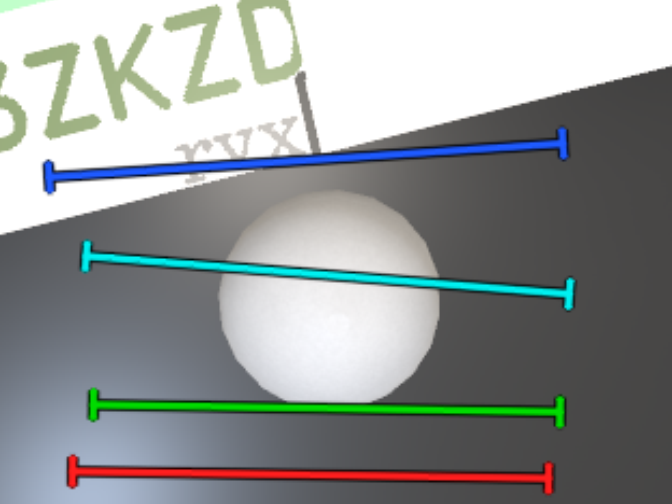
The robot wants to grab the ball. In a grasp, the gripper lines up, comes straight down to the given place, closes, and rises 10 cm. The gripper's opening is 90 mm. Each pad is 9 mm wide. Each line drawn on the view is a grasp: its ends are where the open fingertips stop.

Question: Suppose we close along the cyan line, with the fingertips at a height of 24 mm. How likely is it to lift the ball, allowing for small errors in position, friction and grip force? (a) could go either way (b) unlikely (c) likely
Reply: c
